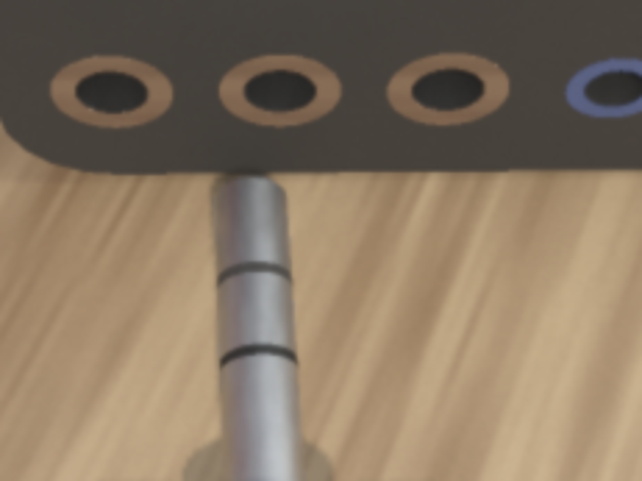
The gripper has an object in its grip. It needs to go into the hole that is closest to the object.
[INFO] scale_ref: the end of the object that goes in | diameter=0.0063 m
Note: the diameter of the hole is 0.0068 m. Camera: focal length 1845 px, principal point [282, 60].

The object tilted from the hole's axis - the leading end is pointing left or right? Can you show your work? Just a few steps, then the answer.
Leading end at [249, 189]
20 mm back along its center line: [260, 401]
If it were straight, that would be at [249, 402]
The difference has a component of 11.1 px right
At about 12.58 px/mm, that's 11.1 / 12.58 = 0.9 mm
Its rear end leans asin(0.9 / 20) = 3° that way, so its leading end points left
Answer: left

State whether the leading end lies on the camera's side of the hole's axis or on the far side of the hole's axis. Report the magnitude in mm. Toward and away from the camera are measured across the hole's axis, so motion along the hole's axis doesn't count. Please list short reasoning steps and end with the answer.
Leading end at [249, 189], hole at [280, 91]
Gap along the axis ≈ 11.8 mm
Pushed straight in, it lands at [249, 77]
Its miss has a component of 14.0 px towards the camera
Scale that way ≈ 6.45 px/mm
Offset = 14.0 / 6.45 = 2.2 mm
Answer: 2.2 mm to the camera's side

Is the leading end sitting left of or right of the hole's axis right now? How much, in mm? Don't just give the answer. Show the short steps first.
Leading end at [249, 189], hole at [280, 91]
Gap along the axis ≈ 11.8 mm
Pushed straight in, it lands at [249, 77]
Its miss has a component of 30.3 px left
Scale that way ≈ 11.08 px/mm
Offset = 30.3 / 11.08 = 2.7 mm
Answer: 2.7 mm left

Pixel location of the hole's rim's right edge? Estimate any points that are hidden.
[317, 91]

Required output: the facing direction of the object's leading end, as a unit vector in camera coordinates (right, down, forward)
[-0.05, -0.80, 0.59]
